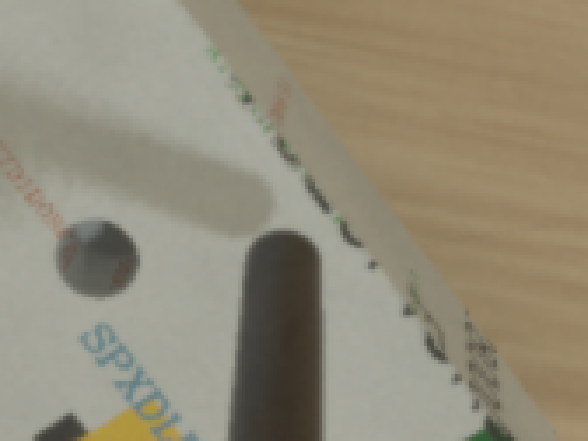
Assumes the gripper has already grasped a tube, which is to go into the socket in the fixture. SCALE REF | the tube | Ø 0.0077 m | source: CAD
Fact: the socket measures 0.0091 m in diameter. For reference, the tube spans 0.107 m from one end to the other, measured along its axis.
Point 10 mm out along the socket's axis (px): (80, 296)
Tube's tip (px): (283, 265)
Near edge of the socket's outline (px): (108, 221)
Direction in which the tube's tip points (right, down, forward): [0.02, -0.28, 0.96]
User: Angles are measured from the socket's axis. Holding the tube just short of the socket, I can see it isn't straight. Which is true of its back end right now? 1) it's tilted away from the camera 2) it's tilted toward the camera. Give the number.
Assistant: 2
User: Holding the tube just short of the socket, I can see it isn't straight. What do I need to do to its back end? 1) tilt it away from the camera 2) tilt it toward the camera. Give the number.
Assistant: 1
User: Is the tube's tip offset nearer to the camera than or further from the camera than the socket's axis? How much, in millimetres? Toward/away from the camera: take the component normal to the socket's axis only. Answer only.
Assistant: 10.9 mm nearer
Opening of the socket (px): (97, 259)
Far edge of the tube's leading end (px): (271, 300)
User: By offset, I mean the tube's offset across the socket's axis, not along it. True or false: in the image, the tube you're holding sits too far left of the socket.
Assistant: False
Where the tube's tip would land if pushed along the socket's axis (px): (291, 219)
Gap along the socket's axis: 12.7 mm
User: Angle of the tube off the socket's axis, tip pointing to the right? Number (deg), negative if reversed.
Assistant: -3
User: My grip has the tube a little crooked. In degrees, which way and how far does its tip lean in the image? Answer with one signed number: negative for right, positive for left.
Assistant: 3°
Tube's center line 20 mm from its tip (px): (279, 349)
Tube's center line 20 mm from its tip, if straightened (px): (266, 353)
